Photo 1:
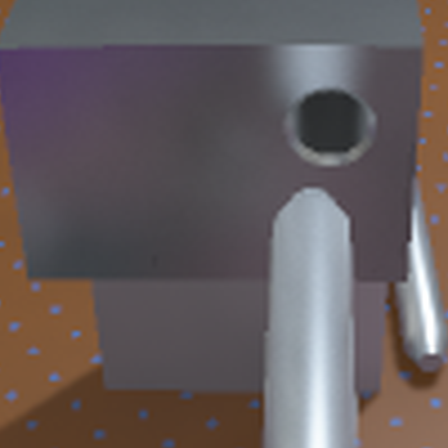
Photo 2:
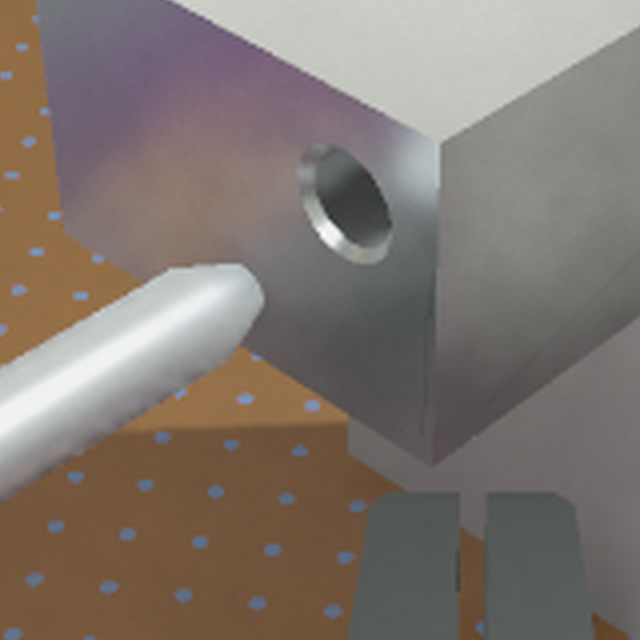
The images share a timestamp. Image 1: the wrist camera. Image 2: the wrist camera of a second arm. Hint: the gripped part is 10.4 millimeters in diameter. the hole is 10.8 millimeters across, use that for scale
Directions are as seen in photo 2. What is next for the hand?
Shift the gripped part 2.0 mm toward the top of the picture and 5.8 mm toward the viewer. Then push it straight in.
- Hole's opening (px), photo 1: [330, 127]
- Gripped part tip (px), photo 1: [311, 204]
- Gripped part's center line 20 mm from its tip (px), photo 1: [310, 294]
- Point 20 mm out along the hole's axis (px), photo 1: [331, 206]
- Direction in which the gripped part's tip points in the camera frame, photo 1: [-0.01, -0.69, 0.73]
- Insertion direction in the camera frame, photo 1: [-0.01, -0.69, 0.73]
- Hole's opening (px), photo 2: [344, 204]
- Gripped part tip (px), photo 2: [244, 288]
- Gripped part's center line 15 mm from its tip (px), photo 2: [127, 358]
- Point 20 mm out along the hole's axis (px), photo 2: [194, 293]
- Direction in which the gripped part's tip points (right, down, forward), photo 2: [0.65, -0.46, 0.60]
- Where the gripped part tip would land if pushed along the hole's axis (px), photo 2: [326, 238]
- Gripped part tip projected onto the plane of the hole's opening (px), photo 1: [312, 159]
